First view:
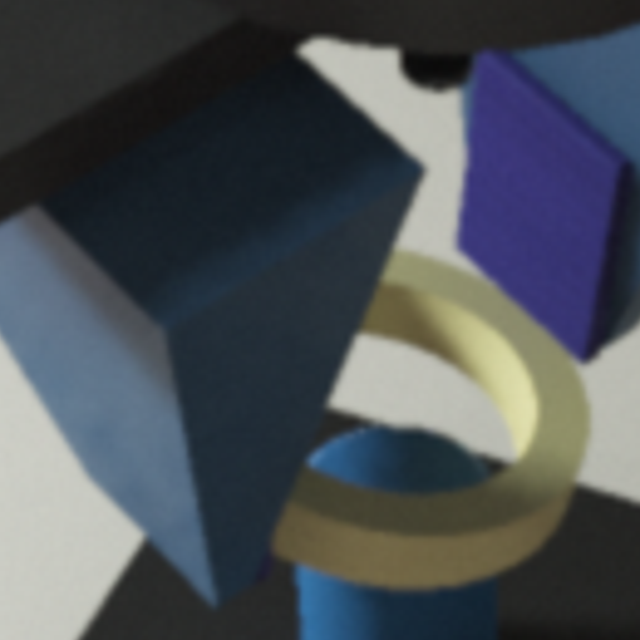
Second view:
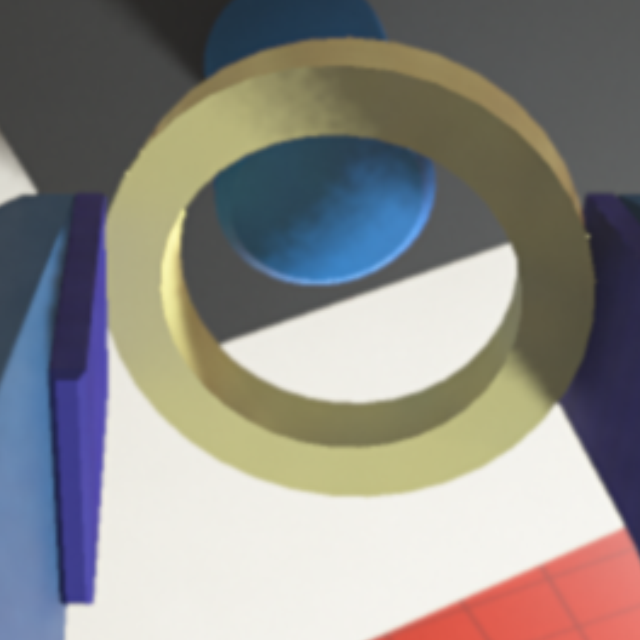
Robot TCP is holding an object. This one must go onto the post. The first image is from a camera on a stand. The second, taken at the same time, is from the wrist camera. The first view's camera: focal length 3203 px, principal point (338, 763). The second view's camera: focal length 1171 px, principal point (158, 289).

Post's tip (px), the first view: (393, 489)
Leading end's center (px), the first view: (371, 437)
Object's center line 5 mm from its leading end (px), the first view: (383, 396)
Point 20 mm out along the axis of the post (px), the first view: (386, 328)
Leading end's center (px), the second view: (342, 262)
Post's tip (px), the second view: (326, 203)
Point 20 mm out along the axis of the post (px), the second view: (360, 358)
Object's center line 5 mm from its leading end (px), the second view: (337, 292)
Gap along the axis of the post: 0.0058 m
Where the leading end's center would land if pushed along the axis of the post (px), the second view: (333, 221)
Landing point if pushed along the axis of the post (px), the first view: (373, 482)
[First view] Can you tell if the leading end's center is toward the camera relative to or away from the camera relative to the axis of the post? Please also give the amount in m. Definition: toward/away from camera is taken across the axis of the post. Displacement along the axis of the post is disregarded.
0.0010 m away
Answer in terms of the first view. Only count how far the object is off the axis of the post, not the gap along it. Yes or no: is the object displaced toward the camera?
No
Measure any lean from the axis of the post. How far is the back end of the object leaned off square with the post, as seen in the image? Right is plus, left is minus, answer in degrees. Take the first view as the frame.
14.4°
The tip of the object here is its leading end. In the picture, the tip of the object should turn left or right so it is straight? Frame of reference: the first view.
right
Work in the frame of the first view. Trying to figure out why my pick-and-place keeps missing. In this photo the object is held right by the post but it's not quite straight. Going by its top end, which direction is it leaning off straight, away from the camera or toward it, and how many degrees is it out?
Away from the camera, 2.4°
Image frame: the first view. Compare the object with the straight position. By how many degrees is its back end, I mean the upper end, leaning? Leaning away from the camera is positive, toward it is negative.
+2.4°
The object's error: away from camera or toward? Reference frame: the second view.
Away from the camera.
